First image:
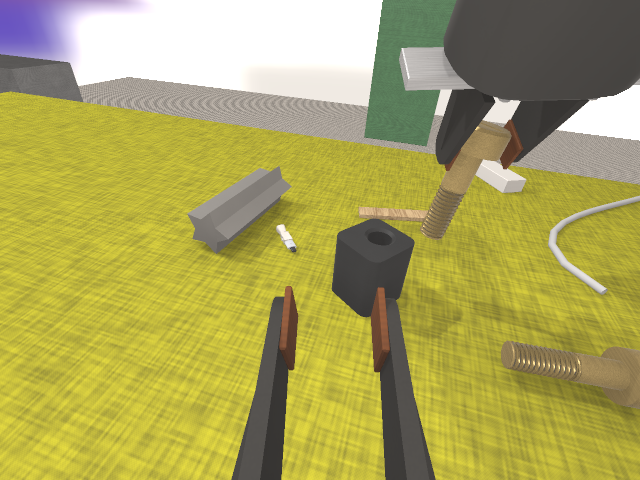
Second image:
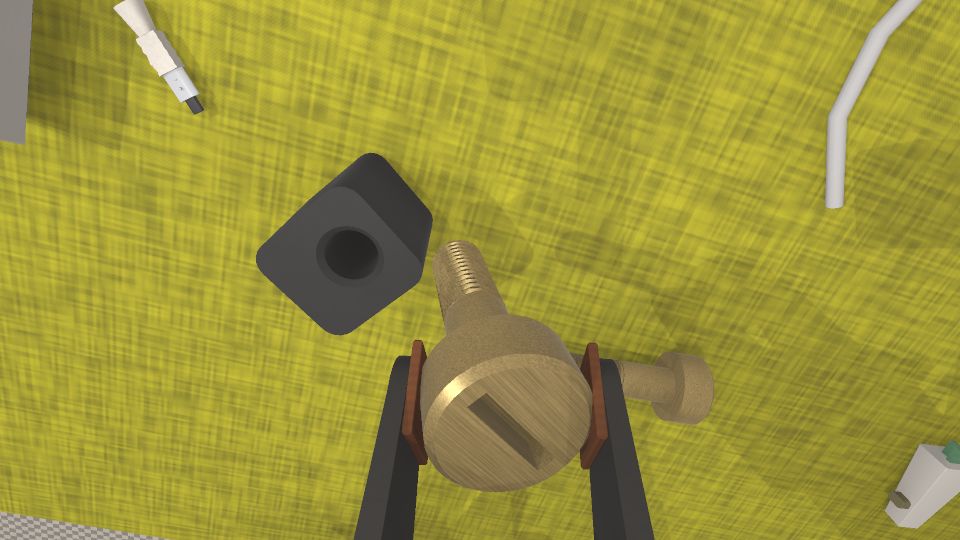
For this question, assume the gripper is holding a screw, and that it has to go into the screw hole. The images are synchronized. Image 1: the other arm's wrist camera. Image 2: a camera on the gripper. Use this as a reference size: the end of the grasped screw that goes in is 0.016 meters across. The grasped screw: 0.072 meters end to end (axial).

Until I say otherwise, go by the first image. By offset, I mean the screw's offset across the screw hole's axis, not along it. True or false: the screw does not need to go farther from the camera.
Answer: True
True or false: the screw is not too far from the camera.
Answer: False
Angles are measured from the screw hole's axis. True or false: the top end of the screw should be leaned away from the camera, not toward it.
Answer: False
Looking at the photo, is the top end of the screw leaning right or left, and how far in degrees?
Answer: Right, 8°
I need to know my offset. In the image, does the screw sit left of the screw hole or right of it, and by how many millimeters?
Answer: Right of it, 31 mm
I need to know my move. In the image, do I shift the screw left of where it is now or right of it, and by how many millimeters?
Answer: Left of it, 31 mm
